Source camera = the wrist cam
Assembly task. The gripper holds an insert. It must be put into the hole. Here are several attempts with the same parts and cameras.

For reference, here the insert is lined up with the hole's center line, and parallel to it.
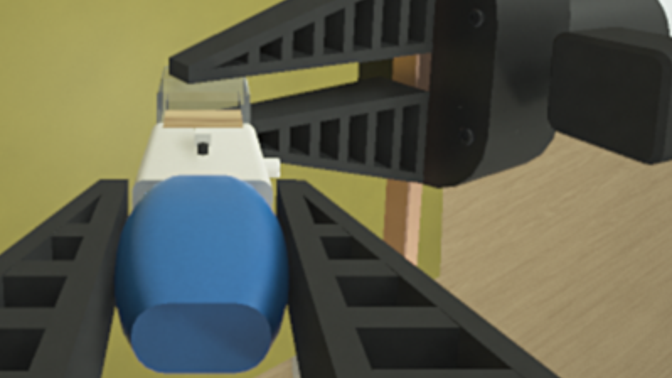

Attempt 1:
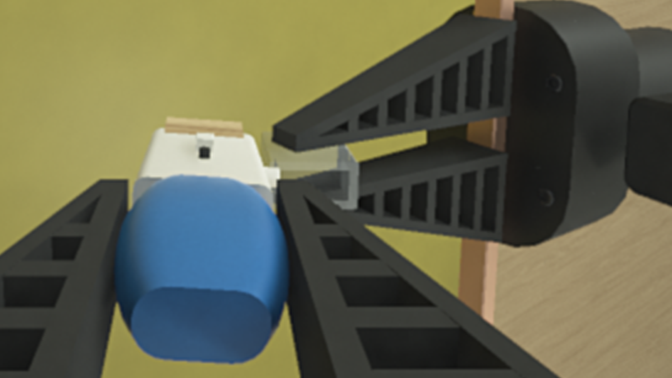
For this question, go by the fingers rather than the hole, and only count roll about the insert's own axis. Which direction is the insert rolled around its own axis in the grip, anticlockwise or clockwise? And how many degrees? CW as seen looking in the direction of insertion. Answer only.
clockwise, 4°
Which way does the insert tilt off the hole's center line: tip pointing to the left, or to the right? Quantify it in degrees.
0°
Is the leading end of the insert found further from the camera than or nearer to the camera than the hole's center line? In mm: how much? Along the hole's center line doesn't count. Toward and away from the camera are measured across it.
nearer, 21.1 mm
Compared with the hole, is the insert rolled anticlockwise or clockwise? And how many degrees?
clockwise, 4°
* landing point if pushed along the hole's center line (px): [203, 122]

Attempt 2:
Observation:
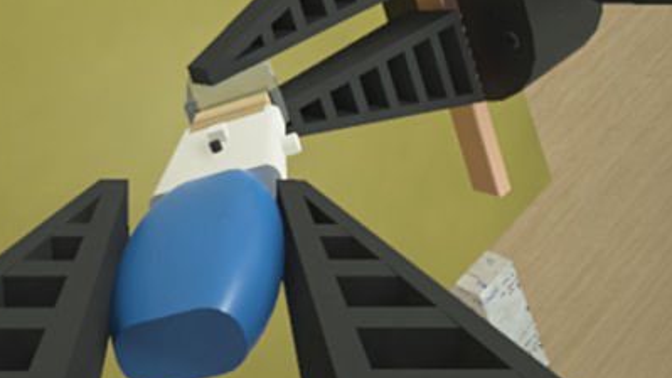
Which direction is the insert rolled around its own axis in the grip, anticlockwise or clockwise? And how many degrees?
anticlockwise, 21°
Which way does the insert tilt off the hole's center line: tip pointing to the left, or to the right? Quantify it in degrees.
right, 8°
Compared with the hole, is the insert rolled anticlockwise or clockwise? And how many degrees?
anticlockwise, 1°
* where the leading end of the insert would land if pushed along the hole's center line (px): [236, 113]

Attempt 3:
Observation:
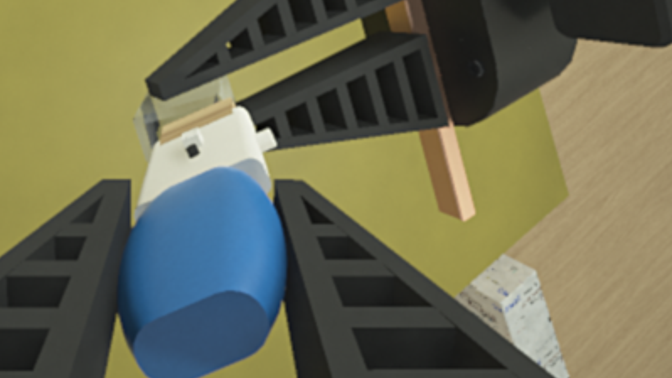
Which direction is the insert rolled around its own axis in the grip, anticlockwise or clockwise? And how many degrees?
anticlockwise, 25°
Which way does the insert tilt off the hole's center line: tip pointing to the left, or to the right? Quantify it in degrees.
left, 3°
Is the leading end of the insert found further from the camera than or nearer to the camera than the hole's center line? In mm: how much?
nearer, 4.4 mm
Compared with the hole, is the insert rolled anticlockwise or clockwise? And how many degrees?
anticlockwise, 7°
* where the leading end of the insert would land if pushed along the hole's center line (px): [204, 115]

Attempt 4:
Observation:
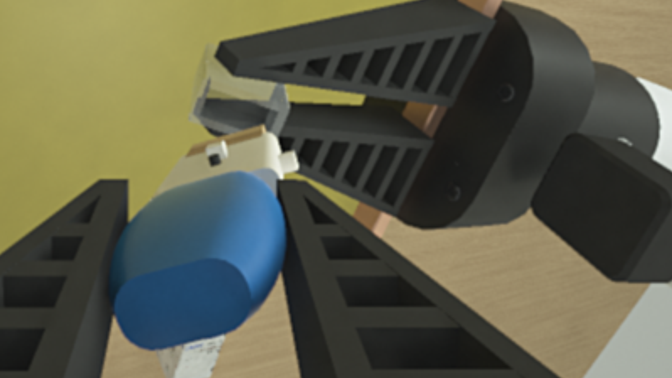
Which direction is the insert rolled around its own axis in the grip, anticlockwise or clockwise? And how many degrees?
anticlockwise, 17°
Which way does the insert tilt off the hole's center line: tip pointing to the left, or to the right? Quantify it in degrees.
right, 5°
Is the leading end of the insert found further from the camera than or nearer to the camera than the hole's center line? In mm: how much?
further, 4.2 mm
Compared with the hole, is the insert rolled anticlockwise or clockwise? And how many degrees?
anticlockwise, 38°
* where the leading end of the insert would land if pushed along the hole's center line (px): [232, 130]

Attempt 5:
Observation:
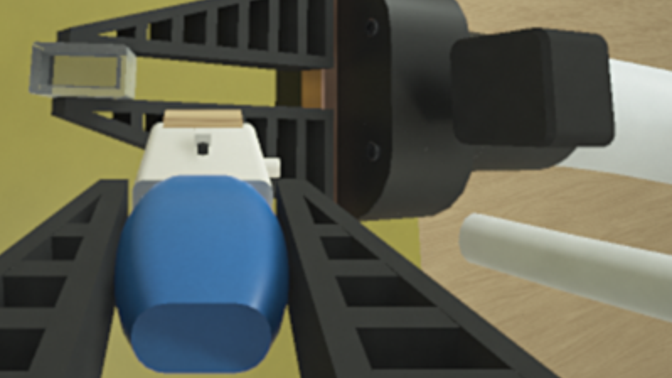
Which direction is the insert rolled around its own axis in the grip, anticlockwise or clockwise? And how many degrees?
0°
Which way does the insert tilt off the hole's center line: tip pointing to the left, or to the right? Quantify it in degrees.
right, 1°
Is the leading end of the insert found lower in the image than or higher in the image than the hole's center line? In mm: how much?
lower, 11.9 mm
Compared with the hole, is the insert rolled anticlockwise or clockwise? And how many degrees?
anticlockwise, 2°
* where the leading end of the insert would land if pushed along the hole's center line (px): [203, 124]

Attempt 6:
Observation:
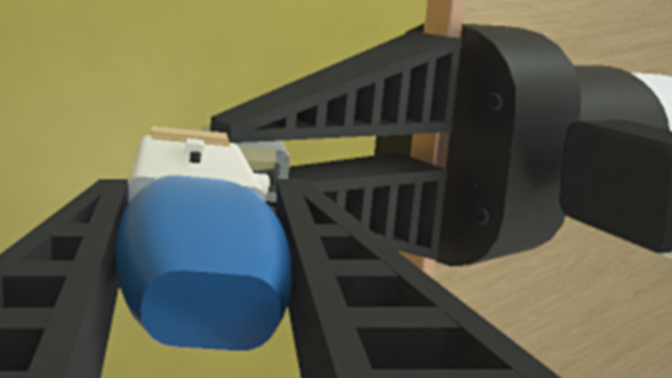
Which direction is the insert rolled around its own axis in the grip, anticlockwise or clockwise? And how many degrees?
clockwise, 6°
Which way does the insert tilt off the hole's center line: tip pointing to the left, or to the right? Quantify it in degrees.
left, 3°
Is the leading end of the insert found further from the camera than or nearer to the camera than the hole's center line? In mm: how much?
nearer, 11.8 mm
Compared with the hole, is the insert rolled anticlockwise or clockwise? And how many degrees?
clockwise, 2°
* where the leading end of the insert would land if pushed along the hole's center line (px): [187, 131]
